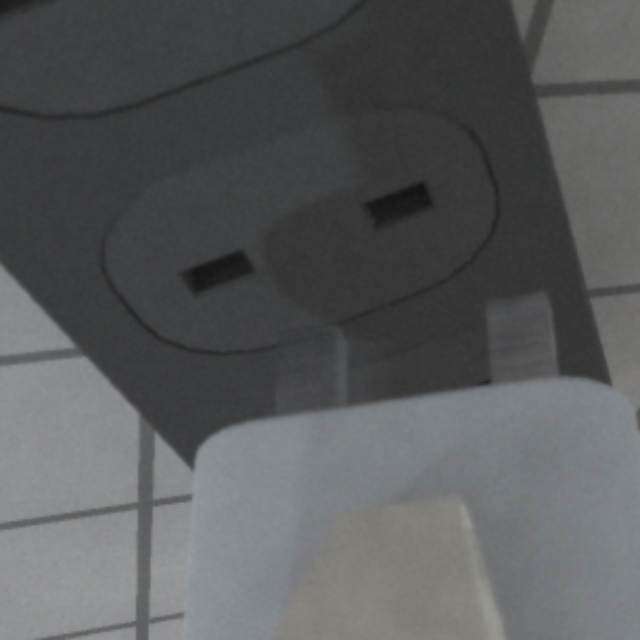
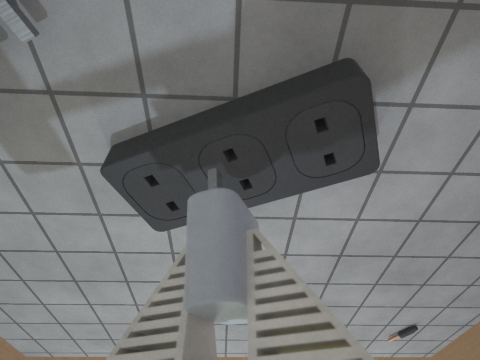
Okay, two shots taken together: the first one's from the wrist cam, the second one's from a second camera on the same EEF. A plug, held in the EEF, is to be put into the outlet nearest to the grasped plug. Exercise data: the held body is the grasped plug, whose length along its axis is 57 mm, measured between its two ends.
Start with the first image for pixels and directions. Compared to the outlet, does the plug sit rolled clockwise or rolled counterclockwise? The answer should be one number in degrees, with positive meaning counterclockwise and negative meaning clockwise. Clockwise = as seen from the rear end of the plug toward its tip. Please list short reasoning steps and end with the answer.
Across its tip, its midline runs from [284, 339] to [548, 298]
Matched to the outlet, that would run from [285, 341] to [548, 296]
So it's rolled about 2° clockwise
Answer: -2
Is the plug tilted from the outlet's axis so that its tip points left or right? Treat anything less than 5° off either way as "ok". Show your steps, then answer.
Tip at [415, 319]
10 mm back along its center line: [418, 401]
If it were straight, that would be at [441, 397]
The difference has a component of 23.1 px left
At about 9.98 px/mm, that's 23.1 / 9.98 = 2.3 mm
Its rear end leans asin(2.3 / 10) = 13° that way, so its tip points right
Answer: right
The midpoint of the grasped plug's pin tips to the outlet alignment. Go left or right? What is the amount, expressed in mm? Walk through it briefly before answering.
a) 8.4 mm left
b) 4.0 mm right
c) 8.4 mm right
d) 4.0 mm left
Tip at [415, 319], outlet at [309, 240]
Gap along the axis ≈ 17.8 mm
Pushed straight in, it lands at [373, 194]
Its miss has a component of 74.7 px right
Scale that way ≈ 8.89 px/mm
Offset = 74.7 / 8.89 = 8.4 mm
Answer: a
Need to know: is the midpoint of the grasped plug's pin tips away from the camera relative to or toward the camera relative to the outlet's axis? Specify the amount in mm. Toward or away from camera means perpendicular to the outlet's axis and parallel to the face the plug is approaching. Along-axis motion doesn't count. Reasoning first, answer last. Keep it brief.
The first image: tip at [415, 319], outlet at [309, 240]
The second image: tip at [224, 184], outlet at [238, 170]
Let g be the gap along the axis, d the offset away from the first image's camera, and s the offset to the right in the first image
s ≈ 8.4 mm
In the first image it looks 10.9 mm out along the axis: 0.78 g + 0.62 d - 0.02 s = 10.9
In the second image it looks -6.7 mm across the axis (right is positive): 0.97 d - 0.26 s = -6.7
Solving: g = 17.9 mm, d = -4.7 mm
Answer: toward, 4.7 mm
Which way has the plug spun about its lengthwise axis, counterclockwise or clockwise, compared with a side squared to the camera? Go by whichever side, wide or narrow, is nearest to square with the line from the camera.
counterclockwise
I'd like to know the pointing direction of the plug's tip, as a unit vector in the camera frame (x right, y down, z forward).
[-0.07, -0.82, 0.57]
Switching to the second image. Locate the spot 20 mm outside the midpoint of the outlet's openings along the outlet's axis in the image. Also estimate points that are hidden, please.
[238, 197]
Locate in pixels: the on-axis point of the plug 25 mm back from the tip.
[226, 233]
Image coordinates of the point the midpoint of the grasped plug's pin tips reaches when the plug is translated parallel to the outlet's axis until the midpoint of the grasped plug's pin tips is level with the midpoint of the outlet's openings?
[225, 160]
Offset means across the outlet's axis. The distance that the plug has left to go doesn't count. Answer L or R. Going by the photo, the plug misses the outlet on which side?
L
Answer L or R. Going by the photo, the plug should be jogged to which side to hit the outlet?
R
